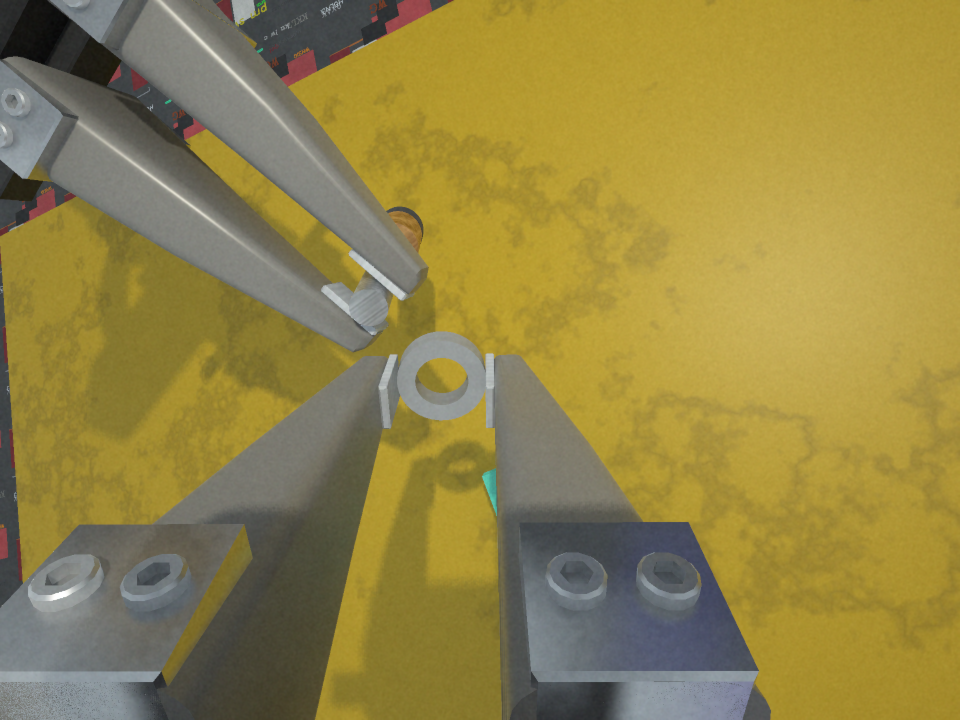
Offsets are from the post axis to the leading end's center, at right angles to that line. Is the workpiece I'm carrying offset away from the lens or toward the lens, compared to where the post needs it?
It's offset away from the lens.
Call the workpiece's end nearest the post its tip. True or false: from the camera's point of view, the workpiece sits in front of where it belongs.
False
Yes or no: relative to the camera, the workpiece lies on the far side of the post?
Yes
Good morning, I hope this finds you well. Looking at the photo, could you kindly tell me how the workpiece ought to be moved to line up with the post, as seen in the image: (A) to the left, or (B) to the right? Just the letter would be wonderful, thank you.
A
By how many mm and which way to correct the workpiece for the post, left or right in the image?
19.8 mm left
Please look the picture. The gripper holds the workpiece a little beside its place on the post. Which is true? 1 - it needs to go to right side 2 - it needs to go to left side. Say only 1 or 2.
2
